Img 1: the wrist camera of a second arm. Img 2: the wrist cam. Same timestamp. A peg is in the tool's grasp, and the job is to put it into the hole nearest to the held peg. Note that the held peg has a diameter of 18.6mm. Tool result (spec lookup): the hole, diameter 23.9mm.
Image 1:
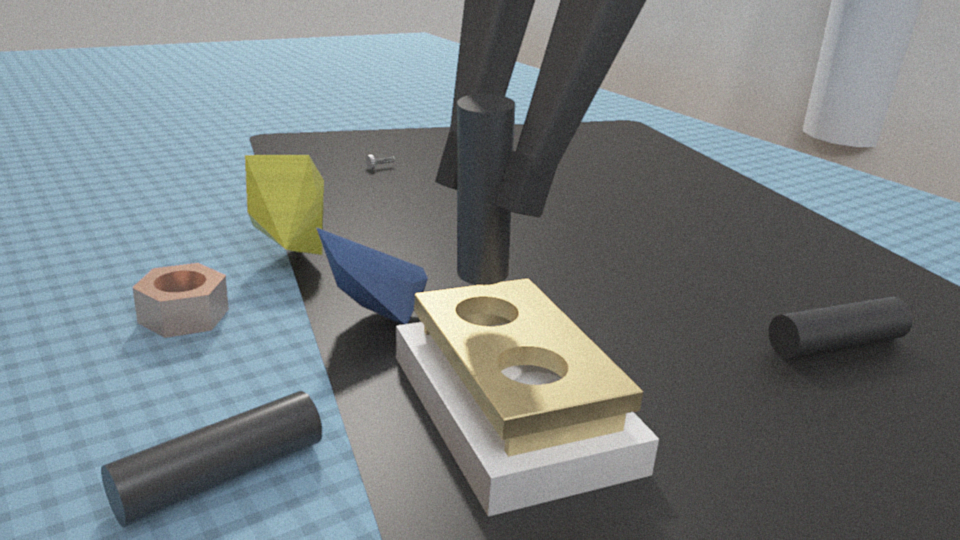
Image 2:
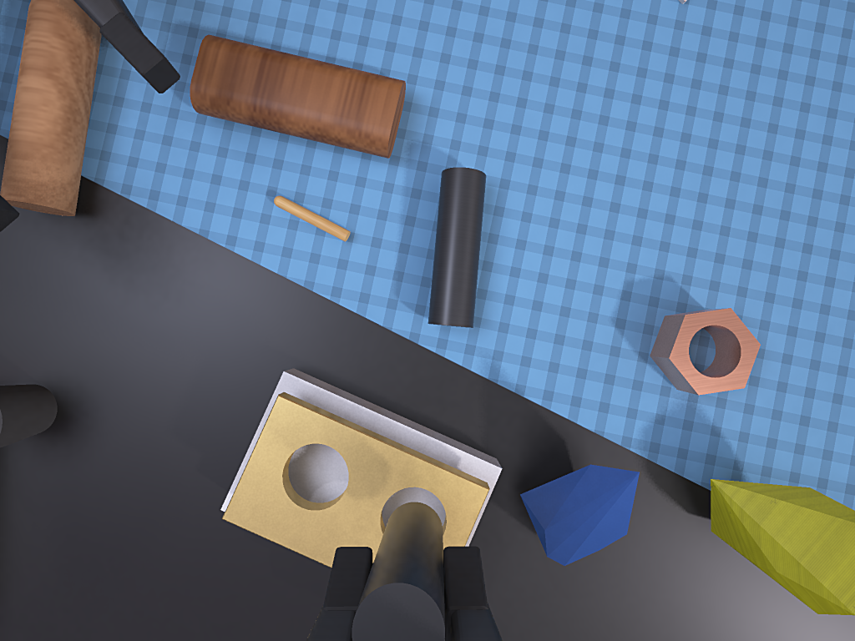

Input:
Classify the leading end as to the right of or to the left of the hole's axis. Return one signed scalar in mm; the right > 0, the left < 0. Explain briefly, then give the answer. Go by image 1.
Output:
Leading end at (482, 272), hole at (487, 310)
Gap along the axis ≈ 16.6 mm
Pushed straight in, it lands at (480, 312)
Its miss has a component of 6.7 px to the left
Scale that way ≈ 2.7 px/mm
Offset = 6.7 / 2.7 = 2.5 mm
Answer: -2.5

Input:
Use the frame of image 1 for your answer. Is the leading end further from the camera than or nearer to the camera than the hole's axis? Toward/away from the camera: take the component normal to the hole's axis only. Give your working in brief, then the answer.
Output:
Image 1: leading end at (482, 272), hole at (487, 310)
Image 2: leading end at (414, 531), hole at (413, 520)
Let g be the gap along the axis, d the offset away from image 1's camera, and s the offset to the right in image 1
s ≈ -2.5 mm
In image 1 it looks 13.8 mm out along the axis: 0.88 g + 0.47 d = 13.8
In image 2 it looks 0.6 mm across the axis (right is positive): 0.7 d - 0.71 s = 0.6
Solving: g = 16.6 mm, d = -1.7 mm
Answer: nearer

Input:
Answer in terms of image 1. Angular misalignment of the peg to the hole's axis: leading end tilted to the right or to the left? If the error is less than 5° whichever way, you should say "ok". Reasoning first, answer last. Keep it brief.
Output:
Leading end at (482, 272)
50 mm back along its center line: (485, 141)
If it were straight, that would be at (491, 137)
The difference has a component of 5.8 px to the left
At about 3.02 px/mm, that's 5.8 / 3.02 = 1.9 mm
Its tail end leans asin(1.9 / 50) = 2° that way, so its leading end points to the right
Answer: ok

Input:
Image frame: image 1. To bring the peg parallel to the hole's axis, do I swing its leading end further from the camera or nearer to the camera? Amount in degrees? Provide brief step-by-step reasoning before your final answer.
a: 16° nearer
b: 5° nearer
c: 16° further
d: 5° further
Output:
If it were straight, the peg would be seen about 64° from end-on
It's seen about 59° from end-on
Its tail end leans 64 - 59 = 5° nearer to the camera, so its leading end points further from the camera
Answer: b

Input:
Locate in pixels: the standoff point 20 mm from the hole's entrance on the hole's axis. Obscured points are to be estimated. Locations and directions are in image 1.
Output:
(490, 262)

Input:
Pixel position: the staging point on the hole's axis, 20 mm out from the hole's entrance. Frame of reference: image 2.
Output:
(412, 545)

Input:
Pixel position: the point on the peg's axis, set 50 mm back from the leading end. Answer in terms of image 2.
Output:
(403, 602)

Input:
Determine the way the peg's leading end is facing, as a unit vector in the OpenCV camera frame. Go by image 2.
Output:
[0.02, 0.13, 0.99]

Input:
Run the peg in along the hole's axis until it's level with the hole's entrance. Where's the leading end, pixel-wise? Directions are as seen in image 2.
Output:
(415, 512)
